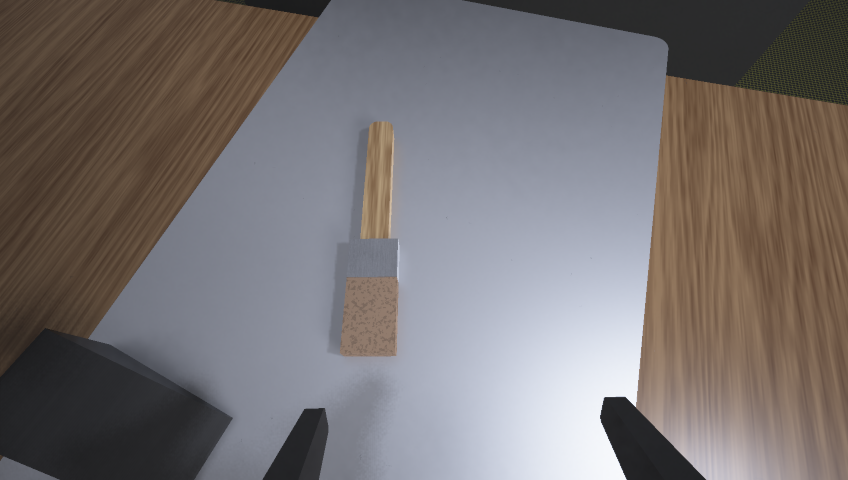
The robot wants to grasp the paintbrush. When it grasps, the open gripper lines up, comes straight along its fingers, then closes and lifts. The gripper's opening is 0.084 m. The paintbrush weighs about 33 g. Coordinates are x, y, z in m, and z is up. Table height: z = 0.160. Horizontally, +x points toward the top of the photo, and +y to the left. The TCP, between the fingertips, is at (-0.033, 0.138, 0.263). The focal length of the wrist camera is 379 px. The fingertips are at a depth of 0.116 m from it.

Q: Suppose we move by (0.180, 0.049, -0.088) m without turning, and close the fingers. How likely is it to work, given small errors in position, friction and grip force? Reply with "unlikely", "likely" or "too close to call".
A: too close to call

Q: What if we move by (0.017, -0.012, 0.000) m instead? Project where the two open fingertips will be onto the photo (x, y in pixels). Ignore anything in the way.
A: (370, 358) and (628, 348)

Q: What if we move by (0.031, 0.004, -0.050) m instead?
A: (352, 344) and (535, 337)

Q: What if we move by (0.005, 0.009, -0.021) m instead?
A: (319, 403) and (551, 394)
